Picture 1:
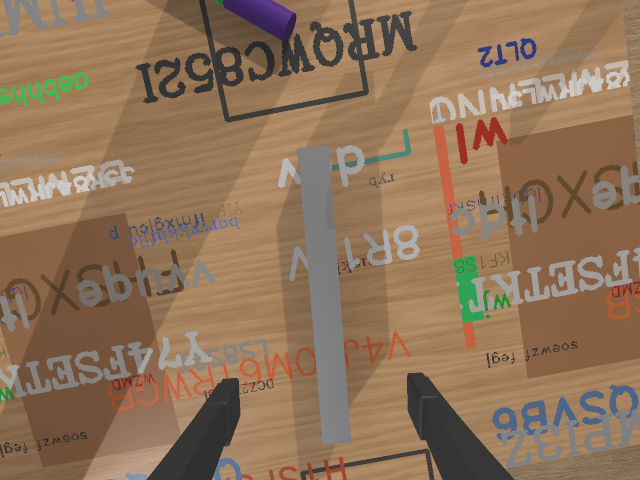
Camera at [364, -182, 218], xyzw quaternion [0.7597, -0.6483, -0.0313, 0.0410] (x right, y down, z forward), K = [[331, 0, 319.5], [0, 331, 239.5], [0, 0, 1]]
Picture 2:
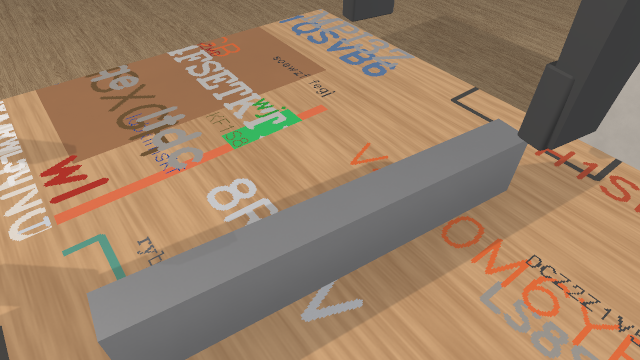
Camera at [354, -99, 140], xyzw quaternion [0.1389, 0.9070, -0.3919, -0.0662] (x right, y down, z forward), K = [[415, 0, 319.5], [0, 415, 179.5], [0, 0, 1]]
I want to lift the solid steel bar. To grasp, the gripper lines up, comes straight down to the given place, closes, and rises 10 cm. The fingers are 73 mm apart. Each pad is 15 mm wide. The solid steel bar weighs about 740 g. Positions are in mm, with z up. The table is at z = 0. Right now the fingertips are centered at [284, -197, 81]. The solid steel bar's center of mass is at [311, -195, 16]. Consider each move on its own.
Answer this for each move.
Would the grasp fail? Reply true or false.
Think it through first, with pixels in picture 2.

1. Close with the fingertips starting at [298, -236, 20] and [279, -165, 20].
Open fingertips: [343, 151] and [463, 263]
Their height above the table: 20 mm
Way in: clear.
The fingers overlap it by 11 mm from their tips.
Width at the pads: 17 mm
Once gripped, the pads press on it head-on.
Weight: about 740 g
Center of mass: [348, 229], 23 mm horizontally from the middle of where it's gripped
The pads can hold that.
Answer: false

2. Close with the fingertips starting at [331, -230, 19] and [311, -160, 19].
Open fingertips: [274, 175] and [383, 303]
Their height above the table: 19 mm
Way in: clear.
The fingers overlap it by 13 mm from their tips.
Width at the pads: 17 mm
Once gripped, the pads press on it head-on.
Weight: about 740 g
Center of mass: [348, 229], 10 mm horizontally from the middle of where it's gripped
The pads can hold that.
Answer: false
